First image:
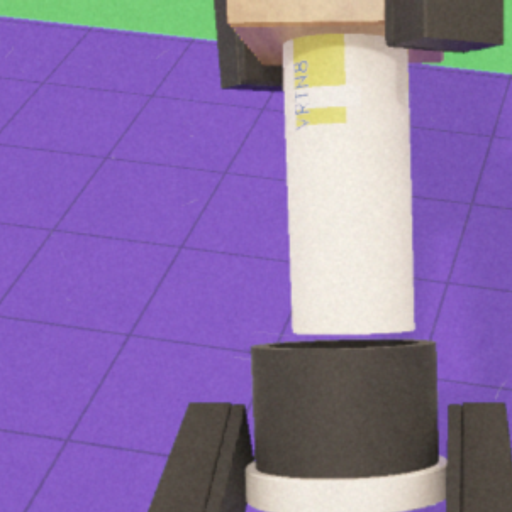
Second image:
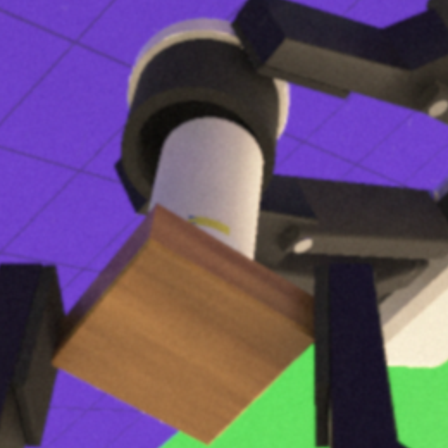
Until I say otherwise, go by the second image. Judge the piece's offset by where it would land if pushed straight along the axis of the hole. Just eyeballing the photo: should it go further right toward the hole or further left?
It should go further left.

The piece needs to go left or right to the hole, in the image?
Left

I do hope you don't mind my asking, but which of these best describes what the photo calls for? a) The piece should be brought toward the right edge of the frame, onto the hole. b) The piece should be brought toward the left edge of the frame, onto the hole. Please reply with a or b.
b

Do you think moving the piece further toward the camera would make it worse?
Yes

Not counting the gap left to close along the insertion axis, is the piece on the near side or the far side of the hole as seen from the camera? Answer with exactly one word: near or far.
near
